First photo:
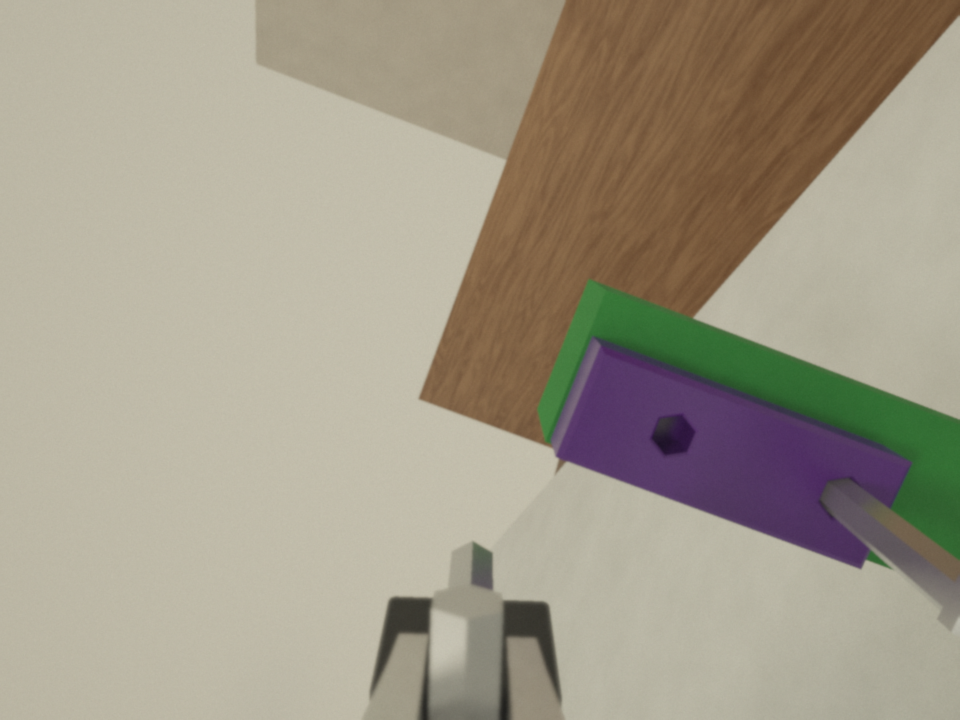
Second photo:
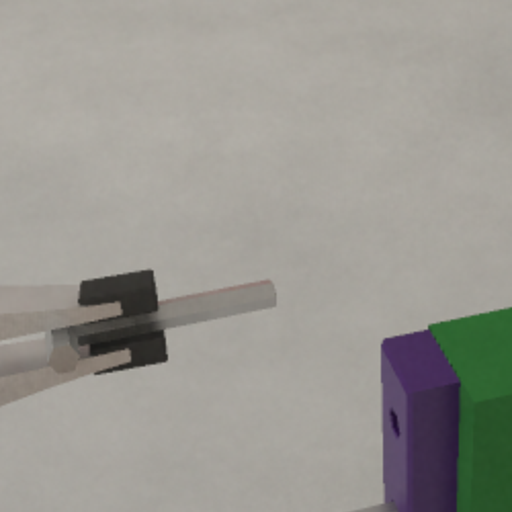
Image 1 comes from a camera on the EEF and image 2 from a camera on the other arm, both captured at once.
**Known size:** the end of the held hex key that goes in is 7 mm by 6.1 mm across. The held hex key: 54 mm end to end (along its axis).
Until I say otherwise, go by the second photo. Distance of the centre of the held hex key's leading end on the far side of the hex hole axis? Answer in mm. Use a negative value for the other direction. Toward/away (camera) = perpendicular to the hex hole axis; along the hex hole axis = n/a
+2
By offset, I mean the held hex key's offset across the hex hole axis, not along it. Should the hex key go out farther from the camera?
No
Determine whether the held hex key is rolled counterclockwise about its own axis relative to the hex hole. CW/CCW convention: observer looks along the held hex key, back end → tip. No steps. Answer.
Yes
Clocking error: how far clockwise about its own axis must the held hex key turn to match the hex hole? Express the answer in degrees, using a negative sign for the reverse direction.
+19
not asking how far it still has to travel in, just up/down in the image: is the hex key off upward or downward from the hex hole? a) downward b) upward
b
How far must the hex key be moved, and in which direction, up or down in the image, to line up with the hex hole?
37 mm down
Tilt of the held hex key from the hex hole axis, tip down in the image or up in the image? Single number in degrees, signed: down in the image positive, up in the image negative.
0
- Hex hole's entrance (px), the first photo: (674, 435)
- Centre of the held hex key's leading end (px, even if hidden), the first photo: (471, 561)
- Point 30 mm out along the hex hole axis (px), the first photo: (720, 492)
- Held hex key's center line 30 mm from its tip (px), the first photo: (467, 666)
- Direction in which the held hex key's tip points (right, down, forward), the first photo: [0.01, -0.17, 0.99]
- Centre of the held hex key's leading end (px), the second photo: (274, 292)
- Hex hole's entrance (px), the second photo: (394, 422)
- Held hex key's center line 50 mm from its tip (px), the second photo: (64, 334)
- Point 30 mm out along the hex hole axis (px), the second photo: (273, 450)
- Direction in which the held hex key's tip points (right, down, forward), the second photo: [0.96, -0.19, 0.23]
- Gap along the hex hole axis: 22 mm
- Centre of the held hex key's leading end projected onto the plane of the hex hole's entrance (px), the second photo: (361, 275)
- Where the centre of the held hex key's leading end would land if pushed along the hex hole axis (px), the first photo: (474, 511)
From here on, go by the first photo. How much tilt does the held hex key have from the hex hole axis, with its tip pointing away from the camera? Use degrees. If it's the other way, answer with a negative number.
0
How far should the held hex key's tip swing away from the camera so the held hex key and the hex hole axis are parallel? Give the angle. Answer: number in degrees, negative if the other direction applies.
0
